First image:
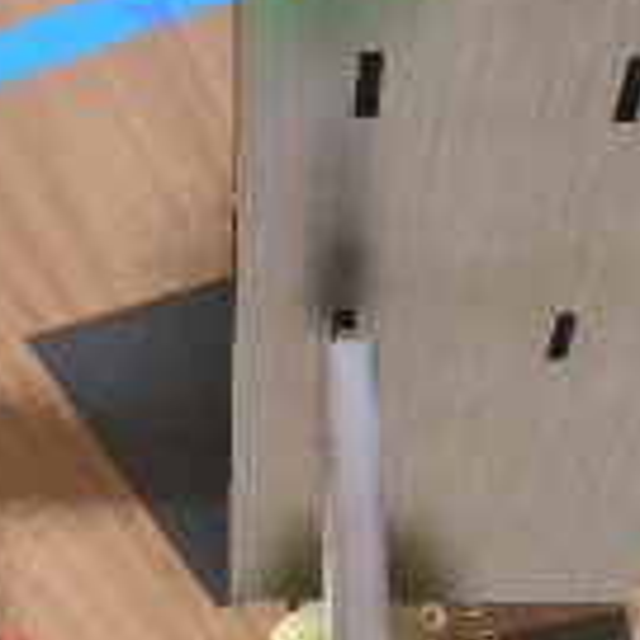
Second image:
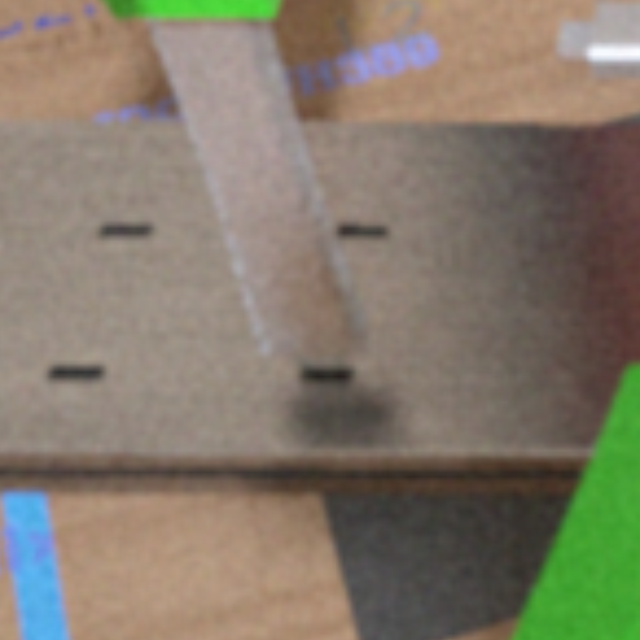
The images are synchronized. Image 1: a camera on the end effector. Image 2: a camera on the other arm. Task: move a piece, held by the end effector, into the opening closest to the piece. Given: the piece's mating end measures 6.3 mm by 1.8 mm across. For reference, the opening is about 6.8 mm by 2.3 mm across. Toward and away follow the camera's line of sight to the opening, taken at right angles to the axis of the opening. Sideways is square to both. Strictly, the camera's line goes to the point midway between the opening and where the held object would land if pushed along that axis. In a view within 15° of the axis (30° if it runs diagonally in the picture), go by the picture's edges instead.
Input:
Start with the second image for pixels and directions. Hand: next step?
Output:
It's lined up and straight, so guide it straight in.
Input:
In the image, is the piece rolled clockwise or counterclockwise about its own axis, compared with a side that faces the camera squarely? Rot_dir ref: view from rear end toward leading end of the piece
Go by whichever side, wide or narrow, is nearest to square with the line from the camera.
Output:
Clockwise
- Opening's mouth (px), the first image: (343, 334)
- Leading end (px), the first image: (343, 348)
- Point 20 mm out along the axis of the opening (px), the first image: (349, 473)
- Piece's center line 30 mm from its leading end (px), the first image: (353, 566)
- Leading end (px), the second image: (324, 363)
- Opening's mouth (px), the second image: (326, 373)
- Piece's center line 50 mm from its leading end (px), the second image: (226, 71)
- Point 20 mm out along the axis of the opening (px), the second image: (291, 268)
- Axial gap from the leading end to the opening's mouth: 0.21 cm
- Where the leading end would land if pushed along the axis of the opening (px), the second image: (327, 373)
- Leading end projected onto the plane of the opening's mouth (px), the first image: (343, 335)
